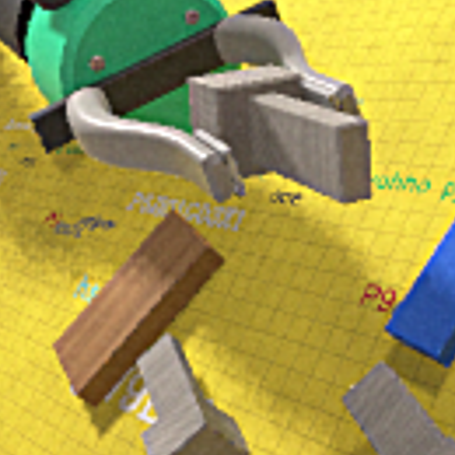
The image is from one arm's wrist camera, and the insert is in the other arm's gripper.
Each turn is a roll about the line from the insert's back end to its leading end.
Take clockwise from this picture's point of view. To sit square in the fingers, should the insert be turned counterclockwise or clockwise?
counterclockwise
